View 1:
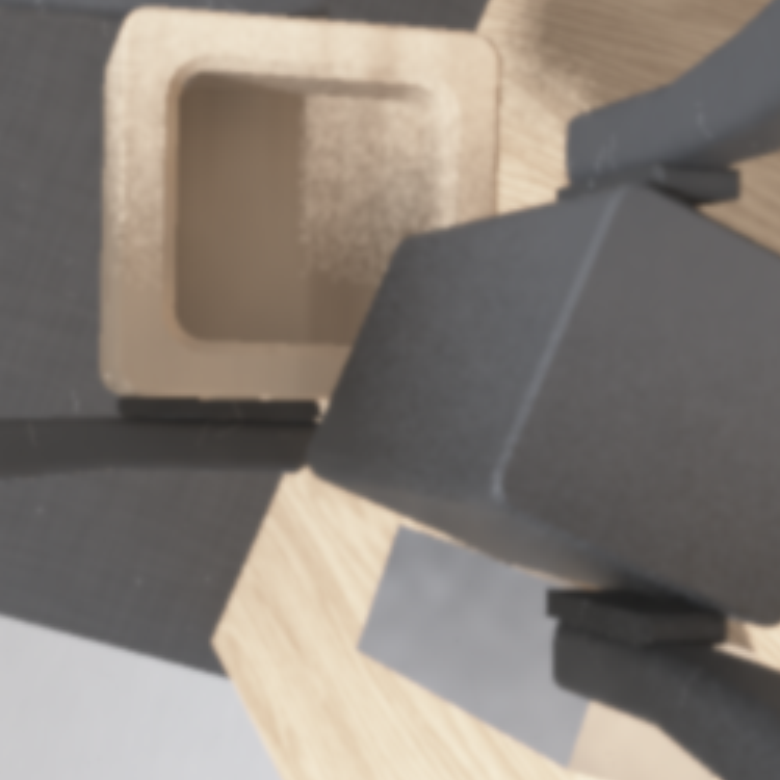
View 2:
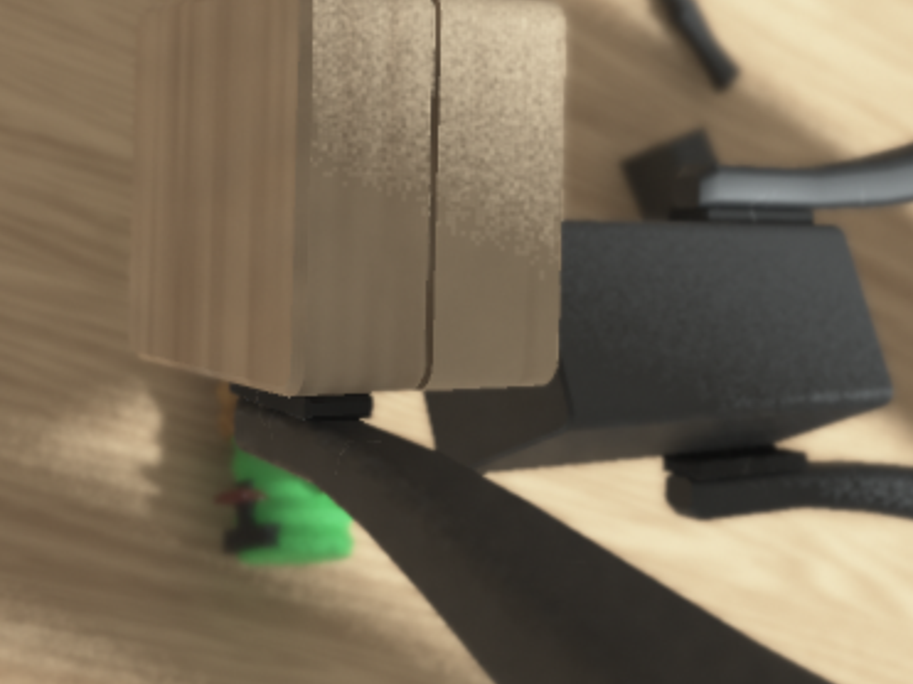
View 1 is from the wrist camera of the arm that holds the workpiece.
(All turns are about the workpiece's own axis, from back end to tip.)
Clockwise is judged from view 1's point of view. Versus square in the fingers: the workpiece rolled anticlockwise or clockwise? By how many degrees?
Clockwise, 23°
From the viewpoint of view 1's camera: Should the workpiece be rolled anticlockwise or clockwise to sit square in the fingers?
Anticlockwise
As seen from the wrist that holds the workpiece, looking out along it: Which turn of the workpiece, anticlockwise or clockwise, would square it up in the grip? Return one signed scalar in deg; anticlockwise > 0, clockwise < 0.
23
